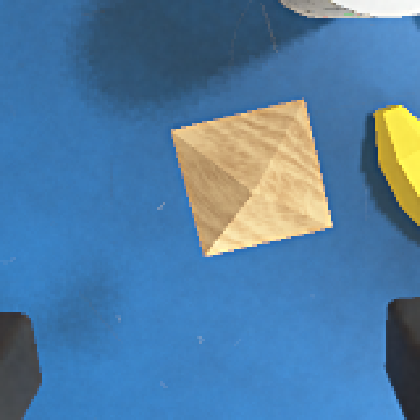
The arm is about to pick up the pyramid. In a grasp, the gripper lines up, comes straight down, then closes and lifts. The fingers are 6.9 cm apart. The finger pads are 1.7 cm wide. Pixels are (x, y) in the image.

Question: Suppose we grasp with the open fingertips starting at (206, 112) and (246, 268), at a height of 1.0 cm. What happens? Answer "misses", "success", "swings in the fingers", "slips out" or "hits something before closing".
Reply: slips out
